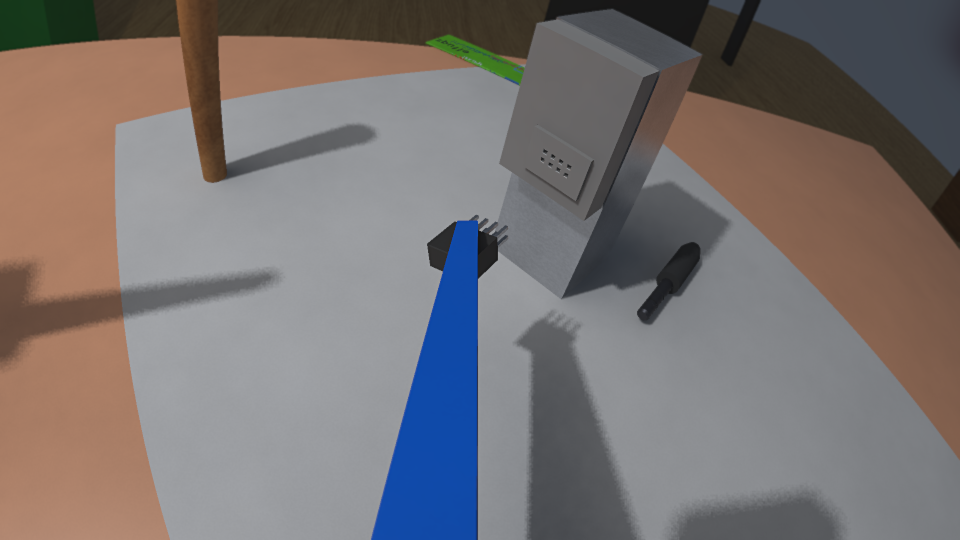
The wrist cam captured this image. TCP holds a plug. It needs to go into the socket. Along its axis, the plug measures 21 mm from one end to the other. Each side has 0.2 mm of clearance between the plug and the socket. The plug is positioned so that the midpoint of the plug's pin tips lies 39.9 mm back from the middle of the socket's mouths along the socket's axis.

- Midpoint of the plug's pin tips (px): (492, 226)
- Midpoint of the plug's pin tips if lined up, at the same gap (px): (481, 205)
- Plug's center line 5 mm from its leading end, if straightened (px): (481, 233)
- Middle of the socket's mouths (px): (555, 163)
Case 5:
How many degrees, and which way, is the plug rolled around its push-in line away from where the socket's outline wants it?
15° counterclockwise.
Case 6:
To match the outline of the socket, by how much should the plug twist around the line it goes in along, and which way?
Clockwise, 15°.
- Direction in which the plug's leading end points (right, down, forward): [0.58, -0.55, 0.60]
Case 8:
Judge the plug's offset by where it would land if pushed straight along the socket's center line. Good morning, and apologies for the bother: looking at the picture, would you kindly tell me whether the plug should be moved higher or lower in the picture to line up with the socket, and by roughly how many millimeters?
Higher, by 7.0 mm
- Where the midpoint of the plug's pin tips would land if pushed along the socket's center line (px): (564, 181)
